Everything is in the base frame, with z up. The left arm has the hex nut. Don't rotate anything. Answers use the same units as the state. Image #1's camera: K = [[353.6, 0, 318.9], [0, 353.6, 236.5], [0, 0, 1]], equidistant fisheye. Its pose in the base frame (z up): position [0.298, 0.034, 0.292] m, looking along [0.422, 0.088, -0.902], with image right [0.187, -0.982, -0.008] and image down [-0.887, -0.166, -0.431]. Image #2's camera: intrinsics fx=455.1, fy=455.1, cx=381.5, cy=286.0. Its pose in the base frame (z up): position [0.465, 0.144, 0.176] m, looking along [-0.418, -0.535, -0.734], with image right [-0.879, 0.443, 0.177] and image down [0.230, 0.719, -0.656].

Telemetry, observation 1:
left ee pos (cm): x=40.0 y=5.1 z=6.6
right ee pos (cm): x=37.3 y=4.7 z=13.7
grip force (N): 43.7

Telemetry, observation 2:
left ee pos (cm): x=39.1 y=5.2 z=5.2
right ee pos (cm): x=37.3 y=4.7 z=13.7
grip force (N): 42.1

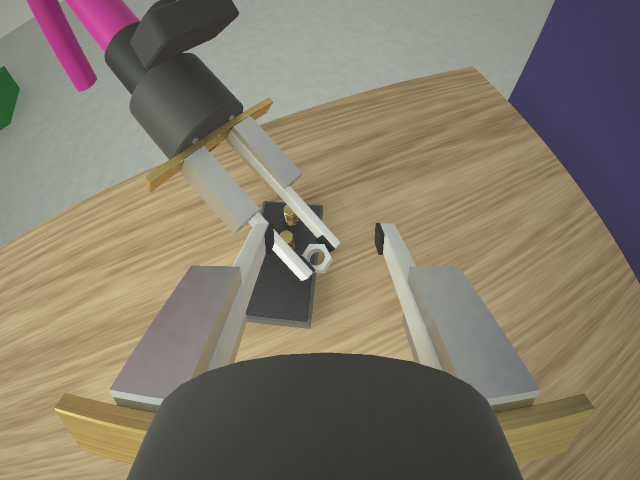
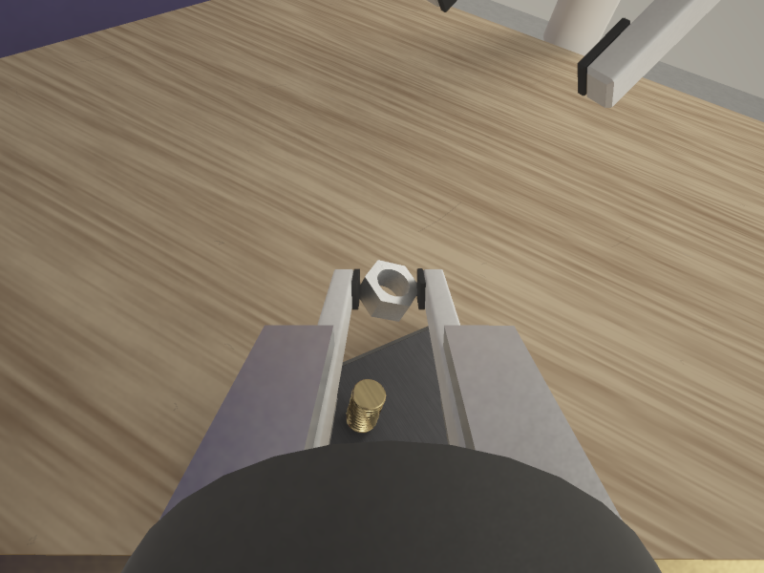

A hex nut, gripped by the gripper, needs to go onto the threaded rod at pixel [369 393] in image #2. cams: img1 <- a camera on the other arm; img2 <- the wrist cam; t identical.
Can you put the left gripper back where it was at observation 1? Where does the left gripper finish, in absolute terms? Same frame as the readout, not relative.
x=40.0 y=5.1 z=6.6
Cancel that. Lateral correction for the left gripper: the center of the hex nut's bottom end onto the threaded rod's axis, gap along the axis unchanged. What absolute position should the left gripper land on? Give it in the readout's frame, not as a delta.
x=41.0 y=8.2 z=5.2
